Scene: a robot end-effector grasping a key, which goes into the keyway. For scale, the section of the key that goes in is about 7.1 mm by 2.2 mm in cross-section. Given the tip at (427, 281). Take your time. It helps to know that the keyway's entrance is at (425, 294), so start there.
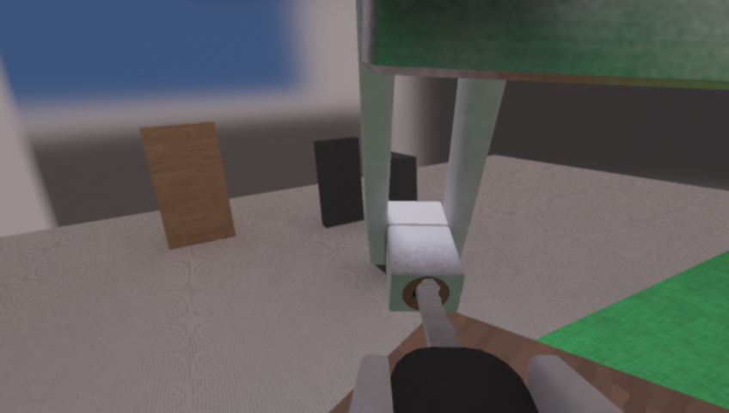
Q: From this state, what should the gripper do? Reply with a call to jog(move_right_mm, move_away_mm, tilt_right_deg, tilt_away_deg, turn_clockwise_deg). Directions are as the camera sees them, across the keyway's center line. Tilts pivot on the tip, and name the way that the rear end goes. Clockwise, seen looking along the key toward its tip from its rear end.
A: jog(-1.1, 6.6, -3, 0, -4)
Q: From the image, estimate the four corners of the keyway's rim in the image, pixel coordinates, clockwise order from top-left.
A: (412, 290), (439, 291), (438, 297), (412, 297)
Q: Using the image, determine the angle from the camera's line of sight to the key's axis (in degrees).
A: 45°
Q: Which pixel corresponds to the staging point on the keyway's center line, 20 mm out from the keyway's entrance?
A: (437, 359)
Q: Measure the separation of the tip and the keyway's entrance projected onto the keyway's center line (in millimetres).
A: 2.1 mm
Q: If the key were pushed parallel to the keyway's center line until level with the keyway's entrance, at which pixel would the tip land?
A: (426, 276)
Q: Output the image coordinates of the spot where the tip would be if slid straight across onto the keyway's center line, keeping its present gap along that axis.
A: (426, 300)
